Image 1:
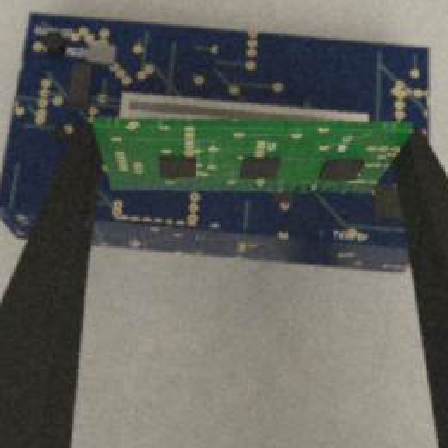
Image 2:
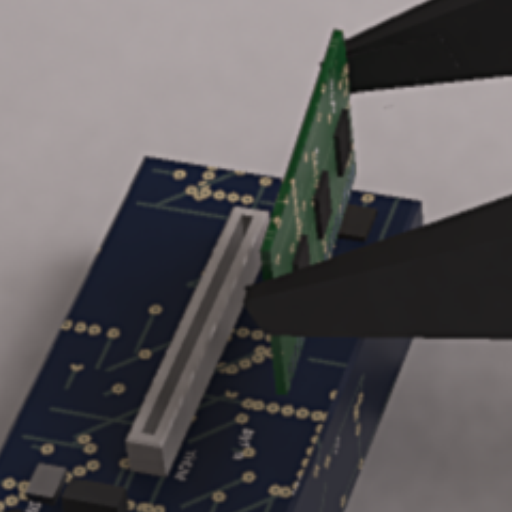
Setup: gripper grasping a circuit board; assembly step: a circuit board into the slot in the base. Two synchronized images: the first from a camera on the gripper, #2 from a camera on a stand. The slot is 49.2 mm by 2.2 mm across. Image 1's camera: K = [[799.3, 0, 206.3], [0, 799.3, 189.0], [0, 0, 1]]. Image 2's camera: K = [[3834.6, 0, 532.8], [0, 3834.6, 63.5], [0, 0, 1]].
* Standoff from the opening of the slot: 0.014 m
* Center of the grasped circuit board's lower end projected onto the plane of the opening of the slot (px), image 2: [324, 342]
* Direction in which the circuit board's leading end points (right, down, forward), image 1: [-0.02, 0.31, 0.95]
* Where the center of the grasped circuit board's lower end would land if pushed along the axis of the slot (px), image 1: [237, 208]
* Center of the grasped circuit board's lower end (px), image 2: [317, 281]
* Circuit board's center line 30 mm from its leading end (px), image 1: [252, 126]
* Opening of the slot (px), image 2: [199, 321]
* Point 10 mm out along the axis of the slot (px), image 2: [193, 277]

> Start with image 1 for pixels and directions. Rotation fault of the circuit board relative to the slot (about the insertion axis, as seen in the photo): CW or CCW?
CCW

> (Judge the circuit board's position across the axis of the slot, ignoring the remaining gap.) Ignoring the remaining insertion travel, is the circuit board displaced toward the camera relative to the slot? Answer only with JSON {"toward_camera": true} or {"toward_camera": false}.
{"toward_camera": true}

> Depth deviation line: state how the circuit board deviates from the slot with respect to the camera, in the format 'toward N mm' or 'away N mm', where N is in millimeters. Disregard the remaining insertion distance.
toward 21 mm
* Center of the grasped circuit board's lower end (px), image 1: [241, 187]
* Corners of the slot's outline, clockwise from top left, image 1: [130, 100], [359, 120], [359, 130], [128, 109]
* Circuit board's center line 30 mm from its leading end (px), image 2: [303, 139]
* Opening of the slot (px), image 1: [244, 115]
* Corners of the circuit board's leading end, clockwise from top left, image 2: [346, 175], [356, 176], [287, 393], [277, 392]
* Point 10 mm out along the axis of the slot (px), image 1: [247, 95]

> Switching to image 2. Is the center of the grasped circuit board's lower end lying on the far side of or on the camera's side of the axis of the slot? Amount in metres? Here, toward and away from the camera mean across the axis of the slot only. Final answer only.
Camera's side, 0.008 m

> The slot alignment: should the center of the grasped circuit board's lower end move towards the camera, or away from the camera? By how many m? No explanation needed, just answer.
Away, 0.008 m
